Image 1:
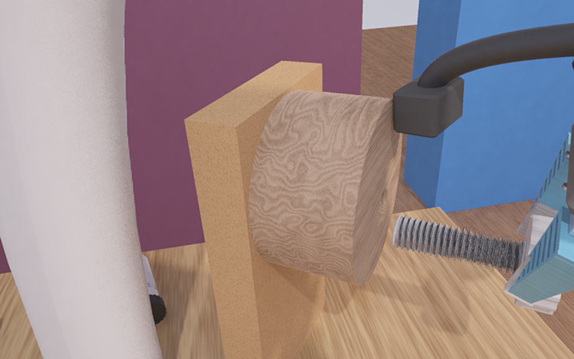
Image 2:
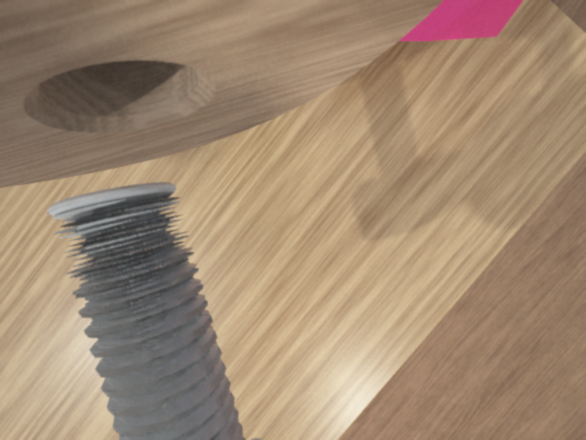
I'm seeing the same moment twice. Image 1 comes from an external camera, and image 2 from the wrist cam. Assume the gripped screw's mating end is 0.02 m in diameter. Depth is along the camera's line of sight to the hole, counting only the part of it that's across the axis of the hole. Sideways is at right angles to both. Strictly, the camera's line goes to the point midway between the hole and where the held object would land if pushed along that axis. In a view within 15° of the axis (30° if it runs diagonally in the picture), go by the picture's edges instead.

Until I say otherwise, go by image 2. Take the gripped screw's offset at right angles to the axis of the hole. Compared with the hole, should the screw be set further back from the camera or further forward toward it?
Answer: Further forward

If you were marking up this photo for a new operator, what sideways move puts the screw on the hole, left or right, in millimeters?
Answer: Right, 6.0 mm

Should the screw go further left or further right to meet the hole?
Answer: right

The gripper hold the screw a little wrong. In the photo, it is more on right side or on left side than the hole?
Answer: Left side

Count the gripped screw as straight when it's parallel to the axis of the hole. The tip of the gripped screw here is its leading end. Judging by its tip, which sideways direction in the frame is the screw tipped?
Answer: Right

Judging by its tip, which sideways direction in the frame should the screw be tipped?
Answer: Left

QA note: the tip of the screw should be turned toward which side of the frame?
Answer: Left
